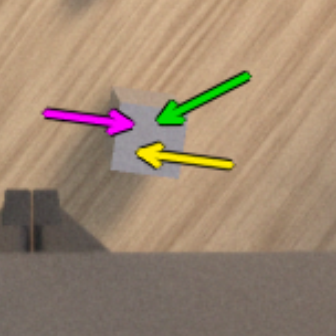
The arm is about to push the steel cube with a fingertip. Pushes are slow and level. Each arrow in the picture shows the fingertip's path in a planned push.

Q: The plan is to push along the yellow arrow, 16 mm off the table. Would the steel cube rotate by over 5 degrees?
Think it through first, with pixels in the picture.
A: The push goes from (229, 164) to (141, 152).
In the picture, it goes mostly left.
The center of mass is at (143, 130).
The push's line passes below the center of mass.
Pushing left, below the center of mass, turns it clockwise.
Answer: Yes.
